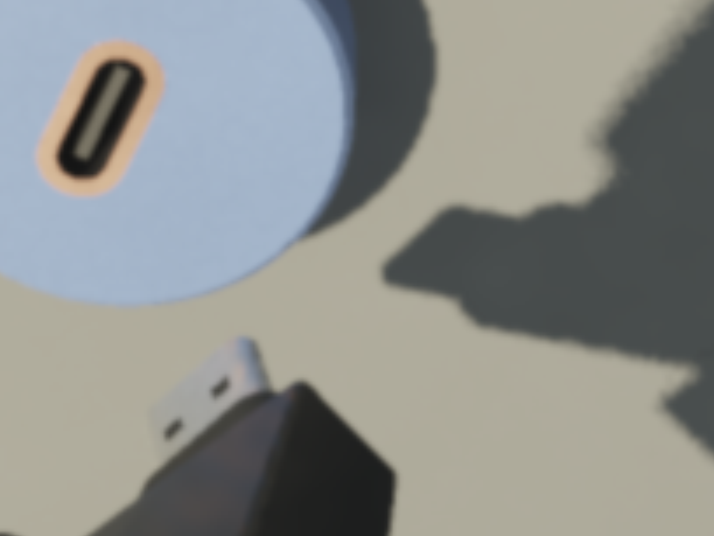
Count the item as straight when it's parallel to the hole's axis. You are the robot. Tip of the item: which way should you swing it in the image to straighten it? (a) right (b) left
a
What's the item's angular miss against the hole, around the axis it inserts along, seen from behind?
24 degrees clockwise
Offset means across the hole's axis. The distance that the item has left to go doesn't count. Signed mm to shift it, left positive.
9 mm
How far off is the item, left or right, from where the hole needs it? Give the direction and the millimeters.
9 mm right
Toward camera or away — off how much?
10 mm away from the camera.
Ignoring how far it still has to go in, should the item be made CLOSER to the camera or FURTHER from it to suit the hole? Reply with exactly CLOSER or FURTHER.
CLOSER
